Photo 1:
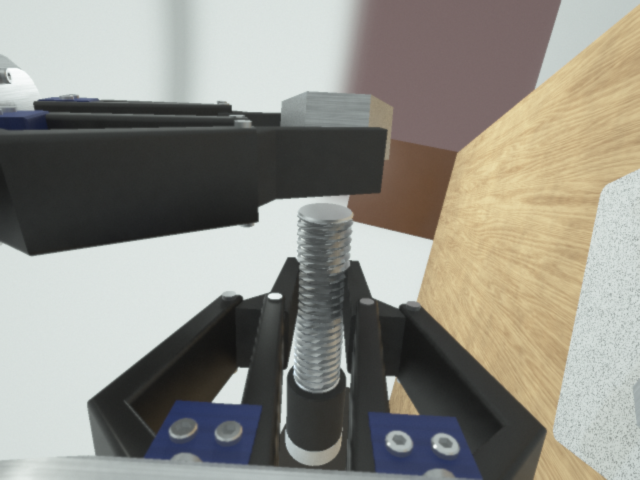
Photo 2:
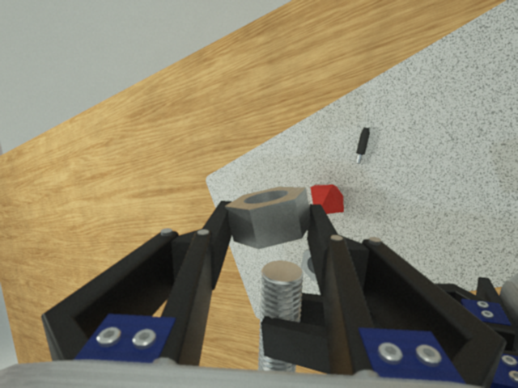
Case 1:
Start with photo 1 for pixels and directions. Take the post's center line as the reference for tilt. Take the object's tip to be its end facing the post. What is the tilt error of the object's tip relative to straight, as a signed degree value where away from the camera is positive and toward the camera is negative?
-14°

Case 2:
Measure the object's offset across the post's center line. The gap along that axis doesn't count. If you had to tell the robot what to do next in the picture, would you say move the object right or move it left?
I'd say move it left.

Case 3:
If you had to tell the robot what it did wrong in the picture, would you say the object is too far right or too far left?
I'd say it's too far right.

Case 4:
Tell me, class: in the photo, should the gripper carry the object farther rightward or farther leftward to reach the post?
It should carry it farther leftward.

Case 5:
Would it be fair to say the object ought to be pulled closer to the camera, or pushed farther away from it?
pulled

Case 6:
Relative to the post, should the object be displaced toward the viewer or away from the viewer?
Toward the viewer

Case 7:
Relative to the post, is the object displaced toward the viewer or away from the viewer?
Away from the viewer
